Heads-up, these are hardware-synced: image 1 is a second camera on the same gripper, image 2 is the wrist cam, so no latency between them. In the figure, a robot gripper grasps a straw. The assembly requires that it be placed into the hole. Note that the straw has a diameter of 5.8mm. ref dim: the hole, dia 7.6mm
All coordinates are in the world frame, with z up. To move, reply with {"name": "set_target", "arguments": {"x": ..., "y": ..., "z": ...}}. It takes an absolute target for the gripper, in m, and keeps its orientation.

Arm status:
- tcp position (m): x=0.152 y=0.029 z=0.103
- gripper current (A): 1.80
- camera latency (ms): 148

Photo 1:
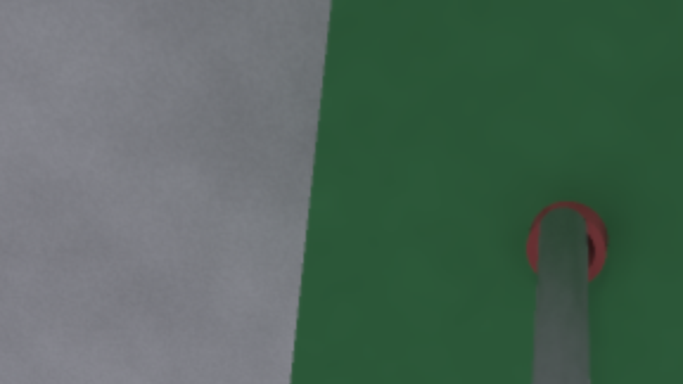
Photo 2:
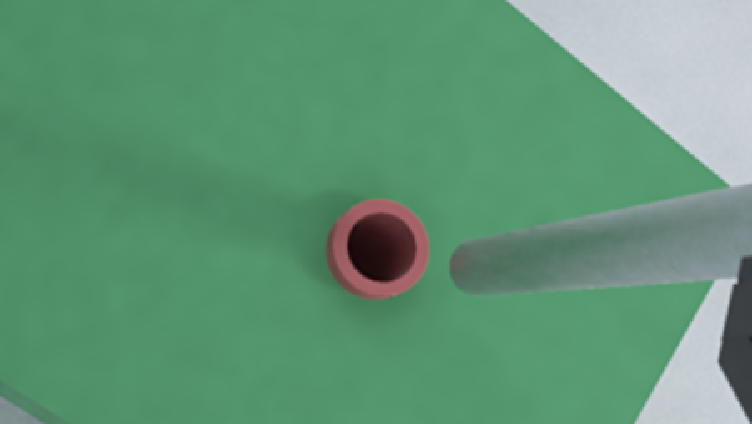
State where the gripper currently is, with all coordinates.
x=0.152 y=0.029 z=0.103
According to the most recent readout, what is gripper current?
1.80 A
